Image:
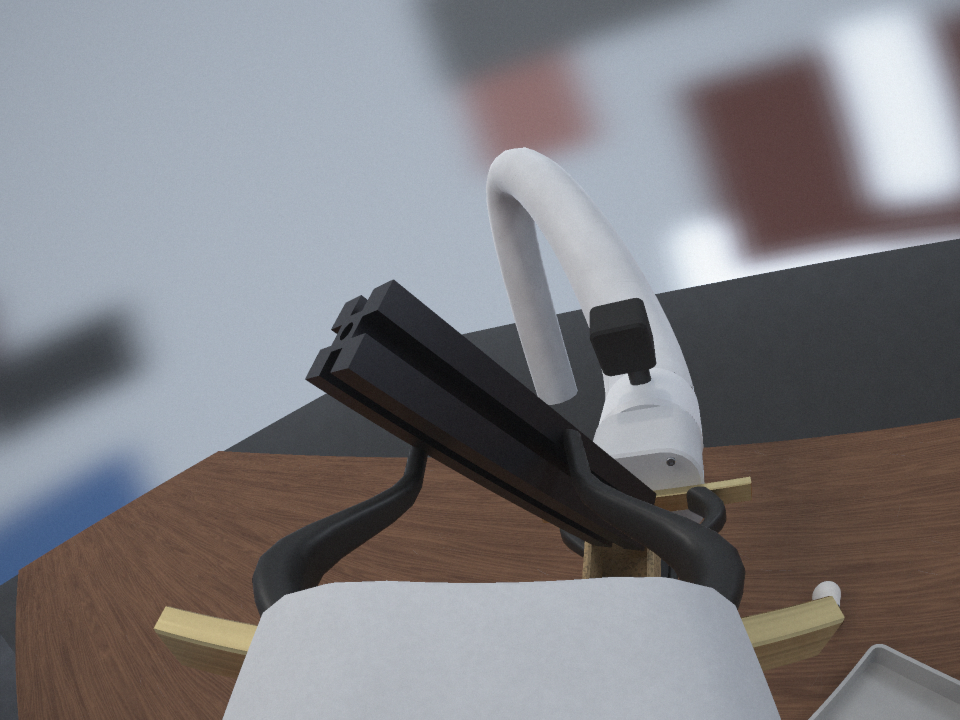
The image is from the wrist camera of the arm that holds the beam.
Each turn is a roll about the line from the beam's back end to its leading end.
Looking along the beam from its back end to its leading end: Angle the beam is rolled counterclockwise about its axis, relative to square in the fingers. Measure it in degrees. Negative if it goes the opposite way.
-24.2

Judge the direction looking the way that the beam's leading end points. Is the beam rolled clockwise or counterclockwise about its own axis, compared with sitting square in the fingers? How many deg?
Clockwise, 24.2°

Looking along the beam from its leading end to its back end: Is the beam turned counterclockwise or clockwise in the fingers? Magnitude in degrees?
Counterclockwise, 24.2°

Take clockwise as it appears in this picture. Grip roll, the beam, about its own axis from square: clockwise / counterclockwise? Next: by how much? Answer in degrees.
Clockwise, 24.2°
